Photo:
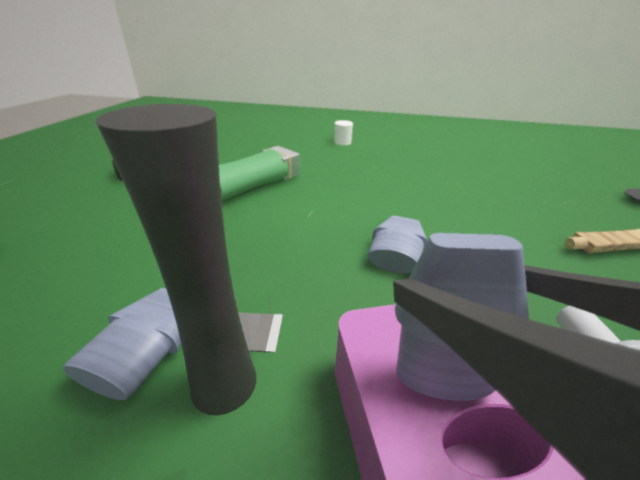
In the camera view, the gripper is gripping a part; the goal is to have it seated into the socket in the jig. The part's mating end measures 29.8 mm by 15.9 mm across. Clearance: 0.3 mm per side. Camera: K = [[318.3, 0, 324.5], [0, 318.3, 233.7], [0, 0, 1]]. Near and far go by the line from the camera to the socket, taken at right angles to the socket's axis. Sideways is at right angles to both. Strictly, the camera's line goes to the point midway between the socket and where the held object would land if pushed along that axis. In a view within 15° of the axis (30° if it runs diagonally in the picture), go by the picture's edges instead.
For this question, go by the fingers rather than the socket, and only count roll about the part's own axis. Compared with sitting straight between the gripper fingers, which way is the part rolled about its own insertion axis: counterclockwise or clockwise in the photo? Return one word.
clockwise

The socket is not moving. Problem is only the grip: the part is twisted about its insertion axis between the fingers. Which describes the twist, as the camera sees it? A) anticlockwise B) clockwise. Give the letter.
B

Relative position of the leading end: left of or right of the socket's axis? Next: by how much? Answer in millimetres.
17.2 mm left

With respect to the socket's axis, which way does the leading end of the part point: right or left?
right

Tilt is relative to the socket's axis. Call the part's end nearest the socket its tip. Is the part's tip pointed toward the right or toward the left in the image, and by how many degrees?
Toward the right, 8°

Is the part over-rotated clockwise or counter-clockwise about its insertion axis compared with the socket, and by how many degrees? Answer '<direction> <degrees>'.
clockwise 17

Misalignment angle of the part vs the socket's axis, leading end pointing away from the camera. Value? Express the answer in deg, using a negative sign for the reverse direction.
-5

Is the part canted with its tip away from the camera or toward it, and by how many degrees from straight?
Tip toward the camera, 5°

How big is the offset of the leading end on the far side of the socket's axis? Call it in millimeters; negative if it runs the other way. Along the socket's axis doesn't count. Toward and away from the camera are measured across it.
4.4

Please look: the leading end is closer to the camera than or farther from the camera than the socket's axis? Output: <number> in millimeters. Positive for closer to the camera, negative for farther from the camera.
-4.4

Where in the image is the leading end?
x=446, y=377

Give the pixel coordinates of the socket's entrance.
x=497, y=438

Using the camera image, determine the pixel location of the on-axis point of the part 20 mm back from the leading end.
x=457, y=324

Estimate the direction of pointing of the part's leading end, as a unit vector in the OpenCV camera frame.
[0.00, 0.91, 0.41]

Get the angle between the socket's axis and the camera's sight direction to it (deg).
35

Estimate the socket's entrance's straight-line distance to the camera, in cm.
11.0 cm

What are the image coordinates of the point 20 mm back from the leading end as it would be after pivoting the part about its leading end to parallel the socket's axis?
x=465, y=333

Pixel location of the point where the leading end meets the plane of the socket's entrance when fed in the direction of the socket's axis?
x=443, y=384
